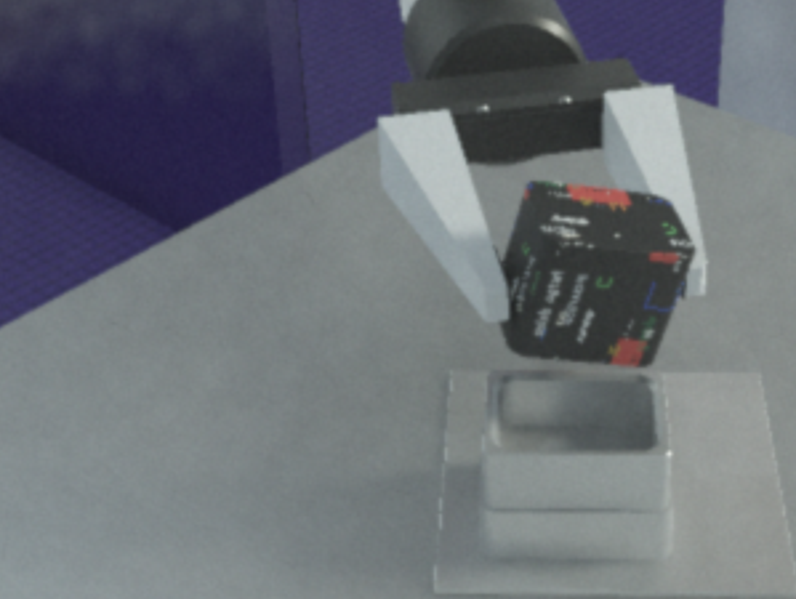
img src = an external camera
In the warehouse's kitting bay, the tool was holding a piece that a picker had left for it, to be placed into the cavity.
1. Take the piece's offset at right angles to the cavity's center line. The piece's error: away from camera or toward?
Away from the camera.
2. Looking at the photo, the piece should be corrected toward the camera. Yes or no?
Yes
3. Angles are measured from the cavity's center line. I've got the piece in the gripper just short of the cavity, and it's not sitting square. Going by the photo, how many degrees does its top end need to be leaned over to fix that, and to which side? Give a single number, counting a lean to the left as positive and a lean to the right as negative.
15.3°
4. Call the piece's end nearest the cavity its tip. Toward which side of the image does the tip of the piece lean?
Left
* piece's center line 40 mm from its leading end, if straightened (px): (573, 234)
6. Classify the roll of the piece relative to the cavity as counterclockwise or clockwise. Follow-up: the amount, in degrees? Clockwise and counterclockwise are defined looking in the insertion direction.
counterclockwise, 13.0 degrees
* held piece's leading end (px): (572, 328)
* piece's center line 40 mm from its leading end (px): (603, 237)
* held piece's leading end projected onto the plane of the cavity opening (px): (571, 381)
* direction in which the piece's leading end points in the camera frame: [-0.24, 0.82, 0.51]
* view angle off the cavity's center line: 51.1 degrees
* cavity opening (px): (576, 411)
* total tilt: 15.4 degrees
